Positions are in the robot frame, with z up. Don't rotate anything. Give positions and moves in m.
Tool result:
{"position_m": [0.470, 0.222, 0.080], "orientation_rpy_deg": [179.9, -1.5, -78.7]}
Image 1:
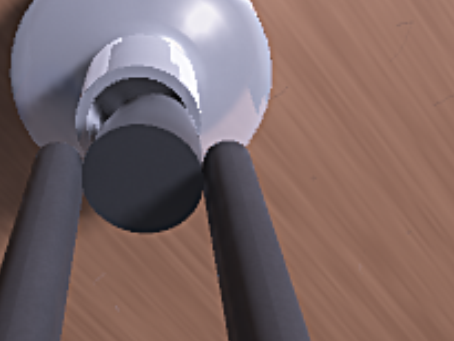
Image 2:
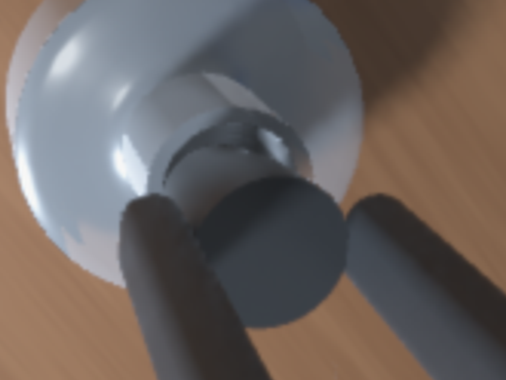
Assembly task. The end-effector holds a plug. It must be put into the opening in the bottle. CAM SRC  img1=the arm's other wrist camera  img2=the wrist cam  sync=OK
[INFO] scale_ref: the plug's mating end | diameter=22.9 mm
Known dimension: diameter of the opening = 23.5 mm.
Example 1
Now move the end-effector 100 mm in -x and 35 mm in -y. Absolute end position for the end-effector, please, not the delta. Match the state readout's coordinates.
[0.370, 0.187, 0.080]
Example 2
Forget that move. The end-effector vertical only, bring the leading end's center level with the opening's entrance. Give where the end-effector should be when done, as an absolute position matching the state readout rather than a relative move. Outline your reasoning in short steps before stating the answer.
Now at [0.470, 0.222, 0.080]
Move by [0.000, 0.000, -0.004]
x: 0.470 + 0.000 = 0.470
y: 0.222 + 0.000 = 0.222
z: 0.080 - 0.004 = 0.076
=> [0.470, 0.222, 0.076]
